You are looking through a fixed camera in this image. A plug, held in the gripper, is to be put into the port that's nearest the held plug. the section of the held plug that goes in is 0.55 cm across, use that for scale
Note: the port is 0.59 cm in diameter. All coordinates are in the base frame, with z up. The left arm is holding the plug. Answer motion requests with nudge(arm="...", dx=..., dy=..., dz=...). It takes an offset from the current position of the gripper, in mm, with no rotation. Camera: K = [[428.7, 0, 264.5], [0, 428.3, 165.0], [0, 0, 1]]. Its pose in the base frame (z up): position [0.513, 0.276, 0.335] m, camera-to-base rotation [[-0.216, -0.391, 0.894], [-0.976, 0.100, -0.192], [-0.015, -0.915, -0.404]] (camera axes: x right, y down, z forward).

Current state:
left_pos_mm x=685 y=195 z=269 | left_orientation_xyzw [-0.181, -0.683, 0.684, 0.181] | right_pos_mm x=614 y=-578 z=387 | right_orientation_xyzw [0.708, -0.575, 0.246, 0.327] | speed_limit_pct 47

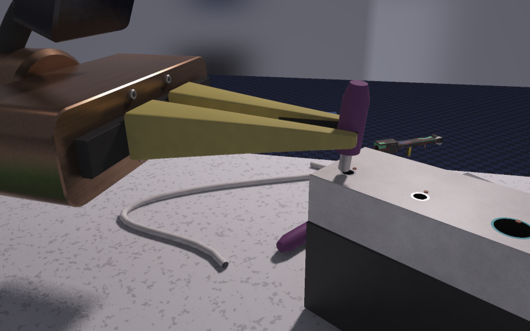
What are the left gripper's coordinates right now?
x=685 y=195 z=269
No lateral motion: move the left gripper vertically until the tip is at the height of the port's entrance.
nudge(arm="left", dx=0, dy=0, dz=-2)
